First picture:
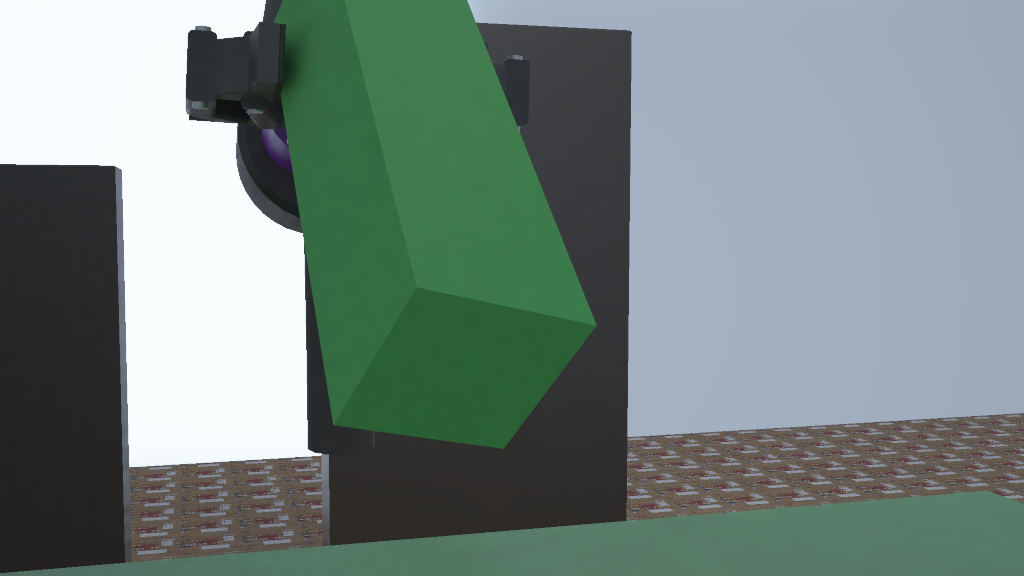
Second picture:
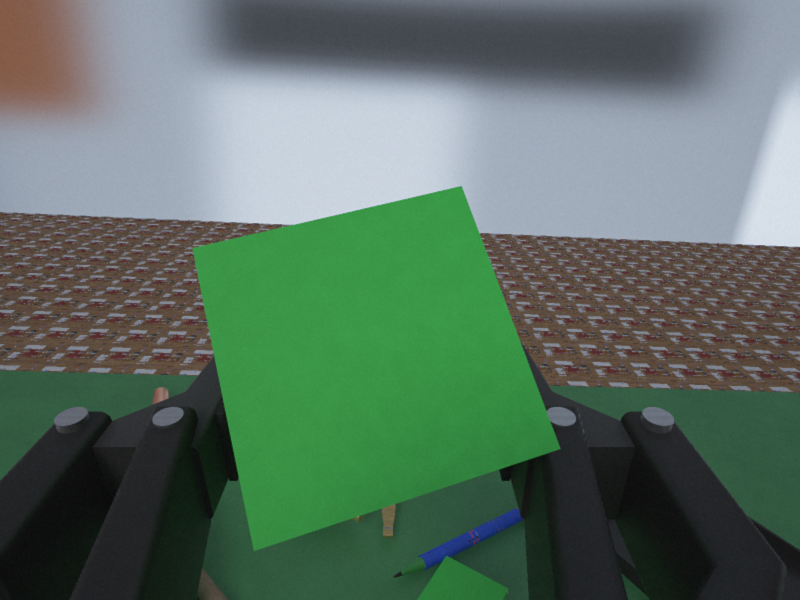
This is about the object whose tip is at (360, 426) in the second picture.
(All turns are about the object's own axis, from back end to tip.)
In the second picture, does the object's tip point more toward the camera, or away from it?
away

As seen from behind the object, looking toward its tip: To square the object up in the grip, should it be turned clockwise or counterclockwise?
clockwise
